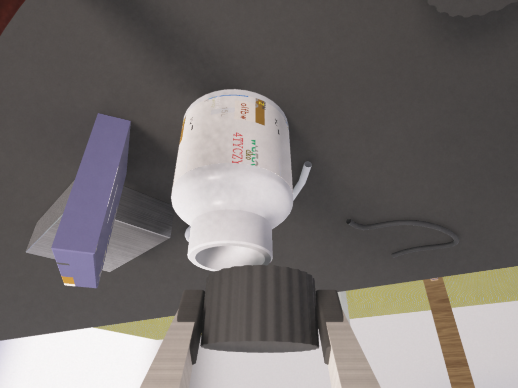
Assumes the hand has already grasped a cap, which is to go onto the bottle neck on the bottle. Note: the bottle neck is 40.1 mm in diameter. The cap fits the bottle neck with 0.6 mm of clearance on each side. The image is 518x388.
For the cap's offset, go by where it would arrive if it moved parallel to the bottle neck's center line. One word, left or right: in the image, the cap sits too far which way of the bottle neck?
right
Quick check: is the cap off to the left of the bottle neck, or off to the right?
It's off to the right.
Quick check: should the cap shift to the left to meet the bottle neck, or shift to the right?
It should shift to the left.
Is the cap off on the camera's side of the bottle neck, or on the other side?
the camera's side
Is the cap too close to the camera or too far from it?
Too close
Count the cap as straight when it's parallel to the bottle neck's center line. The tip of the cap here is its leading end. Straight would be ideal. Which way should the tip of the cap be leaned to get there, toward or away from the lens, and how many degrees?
Away from the lens, 2°
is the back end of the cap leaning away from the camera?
yes
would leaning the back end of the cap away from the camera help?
no
